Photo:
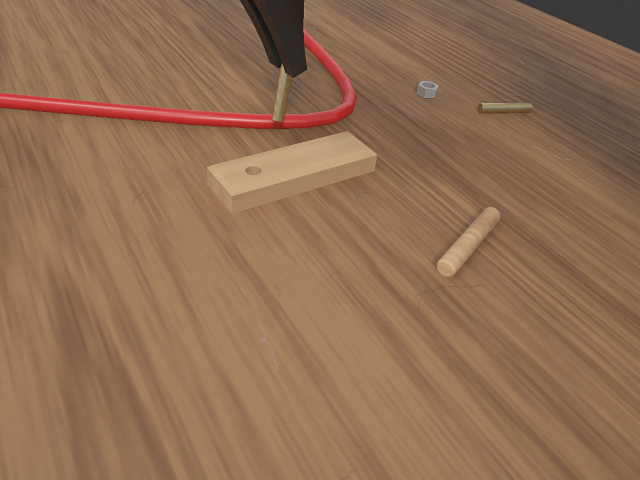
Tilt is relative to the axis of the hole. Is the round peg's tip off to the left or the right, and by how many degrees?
The left, 8°
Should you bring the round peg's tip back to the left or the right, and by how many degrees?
The right, 8°
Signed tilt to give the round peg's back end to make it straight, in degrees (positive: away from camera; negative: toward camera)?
-17°
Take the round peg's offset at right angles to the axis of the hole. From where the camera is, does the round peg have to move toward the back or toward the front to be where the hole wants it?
front
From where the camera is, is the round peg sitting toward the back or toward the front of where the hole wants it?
back
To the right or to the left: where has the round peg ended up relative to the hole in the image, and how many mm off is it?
To the right, 8.7 mm
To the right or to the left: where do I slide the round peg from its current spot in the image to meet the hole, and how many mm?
To the left, 8.7 mm
